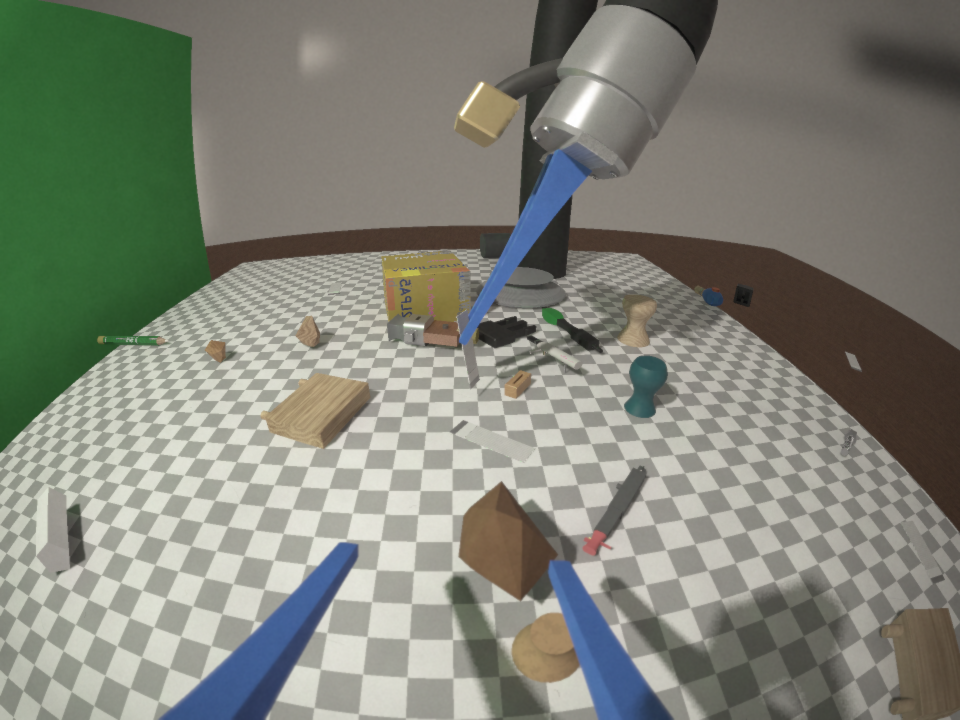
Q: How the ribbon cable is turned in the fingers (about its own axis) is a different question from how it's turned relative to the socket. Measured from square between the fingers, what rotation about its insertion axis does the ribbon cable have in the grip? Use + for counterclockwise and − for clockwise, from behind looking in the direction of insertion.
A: -25.7°

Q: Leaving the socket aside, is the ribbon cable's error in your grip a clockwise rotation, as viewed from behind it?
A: Yes

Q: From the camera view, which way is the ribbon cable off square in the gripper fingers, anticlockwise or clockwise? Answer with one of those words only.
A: clockwise

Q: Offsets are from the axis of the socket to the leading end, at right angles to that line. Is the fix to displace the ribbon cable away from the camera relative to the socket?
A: Yes

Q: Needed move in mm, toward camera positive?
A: -9.6 mm

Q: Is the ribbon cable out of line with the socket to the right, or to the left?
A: left

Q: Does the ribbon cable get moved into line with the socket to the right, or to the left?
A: right

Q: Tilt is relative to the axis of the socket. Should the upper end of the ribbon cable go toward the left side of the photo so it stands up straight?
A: No

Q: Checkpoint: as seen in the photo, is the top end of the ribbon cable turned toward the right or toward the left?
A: left

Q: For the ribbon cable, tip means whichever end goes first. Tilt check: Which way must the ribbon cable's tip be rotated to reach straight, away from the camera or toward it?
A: The tip must be rotated 5.1° away from the camera.
